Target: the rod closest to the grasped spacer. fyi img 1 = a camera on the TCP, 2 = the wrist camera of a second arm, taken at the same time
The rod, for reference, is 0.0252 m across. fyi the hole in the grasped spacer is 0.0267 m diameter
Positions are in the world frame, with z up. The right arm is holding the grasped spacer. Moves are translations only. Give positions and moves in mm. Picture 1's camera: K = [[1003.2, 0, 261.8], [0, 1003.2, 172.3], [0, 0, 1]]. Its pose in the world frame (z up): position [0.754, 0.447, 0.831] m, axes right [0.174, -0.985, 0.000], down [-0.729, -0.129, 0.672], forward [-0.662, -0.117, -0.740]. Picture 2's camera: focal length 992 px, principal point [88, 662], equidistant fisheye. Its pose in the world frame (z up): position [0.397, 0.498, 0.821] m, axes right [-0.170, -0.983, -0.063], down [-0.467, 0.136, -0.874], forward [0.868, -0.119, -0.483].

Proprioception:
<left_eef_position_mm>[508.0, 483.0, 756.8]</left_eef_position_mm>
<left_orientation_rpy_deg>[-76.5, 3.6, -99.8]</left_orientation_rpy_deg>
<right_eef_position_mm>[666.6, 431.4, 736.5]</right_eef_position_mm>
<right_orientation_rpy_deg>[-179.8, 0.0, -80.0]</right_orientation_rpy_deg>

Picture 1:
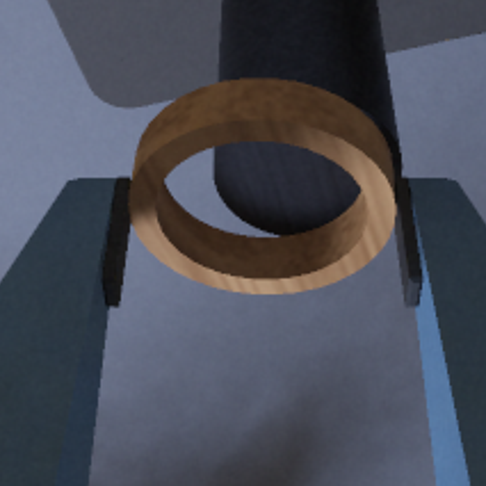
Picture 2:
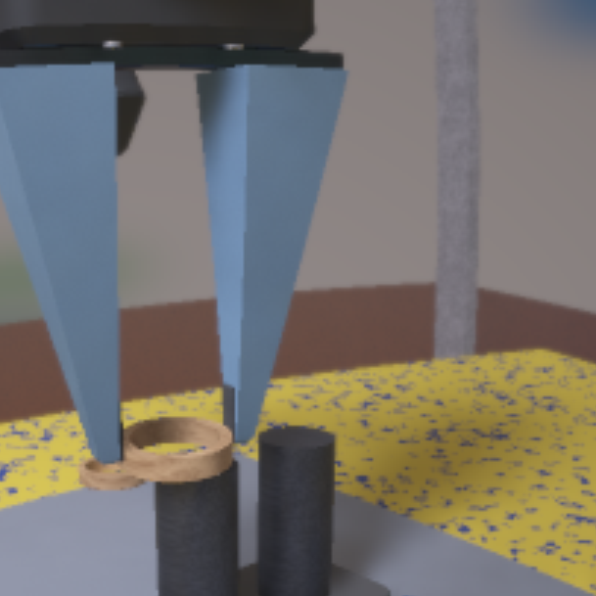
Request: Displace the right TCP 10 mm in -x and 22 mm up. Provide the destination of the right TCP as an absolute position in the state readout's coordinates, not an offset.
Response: [656.6, 431.4, 758.5]
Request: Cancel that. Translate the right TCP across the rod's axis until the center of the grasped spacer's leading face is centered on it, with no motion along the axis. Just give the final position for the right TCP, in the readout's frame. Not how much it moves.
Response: [666.1, 425.4, 736.5]
